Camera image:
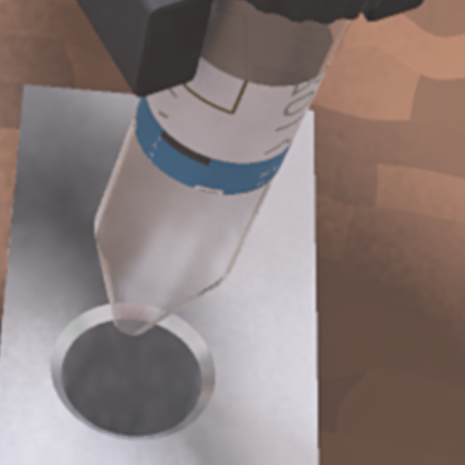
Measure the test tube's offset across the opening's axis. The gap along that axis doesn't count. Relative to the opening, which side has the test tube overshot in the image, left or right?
Left
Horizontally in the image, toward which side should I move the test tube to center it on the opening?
The right.
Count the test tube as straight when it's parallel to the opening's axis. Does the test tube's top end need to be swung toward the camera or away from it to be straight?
The top end needs to be swung toward the camera.
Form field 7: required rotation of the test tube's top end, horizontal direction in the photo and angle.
Left, 8°
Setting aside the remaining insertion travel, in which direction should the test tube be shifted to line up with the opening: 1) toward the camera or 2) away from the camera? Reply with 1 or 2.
1
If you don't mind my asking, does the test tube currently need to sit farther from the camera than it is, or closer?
closer
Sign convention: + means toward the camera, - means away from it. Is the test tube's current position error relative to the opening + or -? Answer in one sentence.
The error is -.
